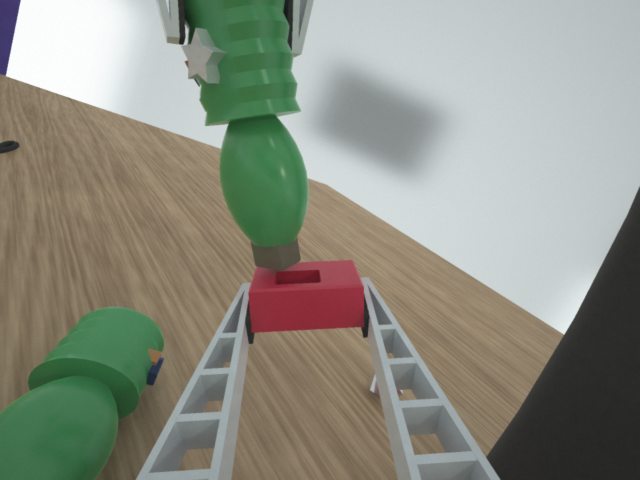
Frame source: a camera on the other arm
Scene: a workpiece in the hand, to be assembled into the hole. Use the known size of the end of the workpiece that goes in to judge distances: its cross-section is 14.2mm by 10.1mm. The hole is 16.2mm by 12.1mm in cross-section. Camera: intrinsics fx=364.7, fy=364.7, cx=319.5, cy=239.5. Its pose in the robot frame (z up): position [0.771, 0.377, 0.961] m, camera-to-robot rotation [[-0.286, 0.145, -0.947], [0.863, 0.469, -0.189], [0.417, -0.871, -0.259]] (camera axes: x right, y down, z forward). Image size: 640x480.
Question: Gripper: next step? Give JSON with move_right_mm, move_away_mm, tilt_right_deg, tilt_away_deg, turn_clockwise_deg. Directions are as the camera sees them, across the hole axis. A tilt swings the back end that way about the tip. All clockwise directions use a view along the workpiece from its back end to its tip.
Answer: {"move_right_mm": 6.8, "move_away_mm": -6.7, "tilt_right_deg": 6, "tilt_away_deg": -1, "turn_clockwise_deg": -39}

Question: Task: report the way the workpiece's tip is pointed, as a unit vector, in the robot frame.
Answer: [-0.18, 0.50, -0.84]

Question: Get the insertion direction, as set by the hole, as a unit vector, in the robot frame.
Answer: [-0.15, 0.42, -0.90]

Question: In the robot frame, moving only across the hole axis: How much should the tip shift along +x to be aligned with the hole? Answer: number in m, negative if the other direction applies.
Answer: 0.003

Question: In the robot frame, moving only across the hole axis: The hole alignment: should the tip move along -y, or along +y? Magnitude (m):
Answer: +y, 0.008 m

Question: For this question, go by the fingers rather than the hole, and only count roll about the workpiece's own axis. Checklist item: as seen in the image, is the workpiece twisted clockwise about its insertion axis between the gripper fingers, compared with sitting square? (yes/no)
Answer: No
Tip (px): (278,263)
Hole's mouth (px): (297,276)
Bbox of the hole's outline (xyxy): [274, 269, 321, 284]
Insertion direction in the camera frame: [0.03, 0.96, 0.29]
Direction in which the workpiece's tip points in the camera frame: [0.13, 0.95, 0.29]
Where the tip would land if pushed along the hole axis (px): (278,271)
